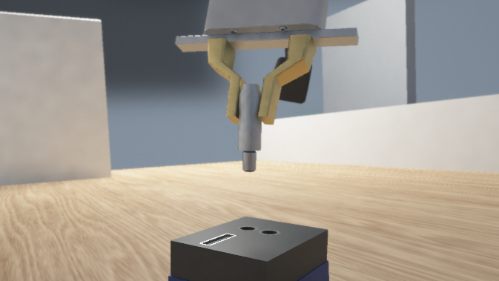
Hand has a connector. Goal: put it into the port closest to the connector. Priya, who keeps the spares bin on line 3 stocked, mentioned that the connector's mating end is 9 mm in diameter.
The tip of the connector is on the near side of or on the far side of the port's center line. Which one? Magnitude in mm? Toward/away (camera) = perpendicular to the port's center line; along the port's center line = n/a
Unclear from this view: probably between 3 mm to the near side and 9 mm to the far side. I'd look again from closer, or from another side.
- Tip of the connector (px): (249, 171)
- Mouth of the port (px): (247, 228)
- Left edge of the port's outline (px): (240, 228)
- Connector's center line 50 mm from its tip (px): (250, 93)
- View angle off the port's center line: 76°
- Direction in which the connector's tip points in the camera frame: [-0.02, 0.99, 0.12]
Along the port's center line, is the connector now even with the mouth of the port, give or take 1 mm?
No
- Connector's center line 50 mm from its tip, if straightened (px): (251, 93)
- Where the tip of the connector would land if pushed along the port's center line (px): (247, 228)
